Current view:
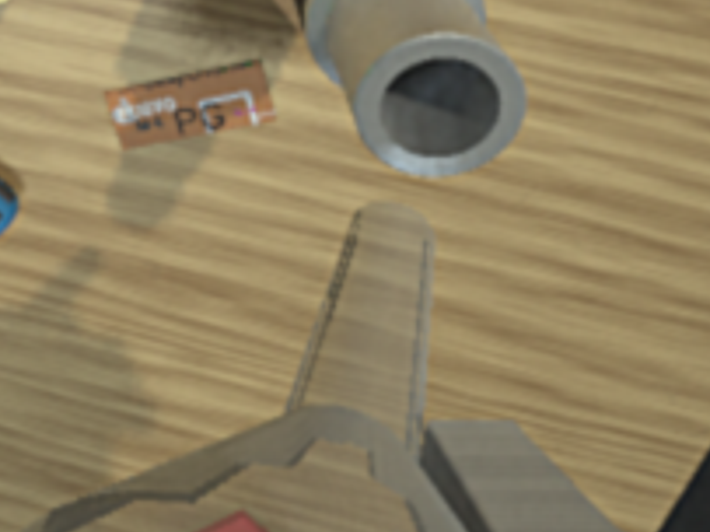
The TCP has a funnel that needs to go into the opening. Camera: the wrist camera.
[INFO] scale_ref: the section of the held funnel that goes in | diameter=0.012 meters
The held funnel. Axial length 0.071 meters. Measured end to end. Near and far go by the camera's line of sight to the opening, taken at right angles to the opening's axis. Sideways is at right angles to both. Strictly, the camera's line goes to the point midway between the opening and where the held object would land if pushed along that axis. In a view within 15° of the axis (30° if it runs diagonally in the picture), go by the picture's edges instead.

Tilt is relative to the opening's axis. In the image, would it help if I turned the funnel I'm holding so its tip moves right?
No
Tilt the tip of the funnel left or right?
Left
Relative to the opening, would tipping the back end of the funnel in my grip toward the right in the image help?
Yes
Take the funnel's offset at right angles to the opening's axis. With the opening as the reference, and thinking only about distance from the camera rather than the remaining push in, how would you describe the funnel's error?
Further from the camera than the target
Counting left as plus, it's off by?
12 mm
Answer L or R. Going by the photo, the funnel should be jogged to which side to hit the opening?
R
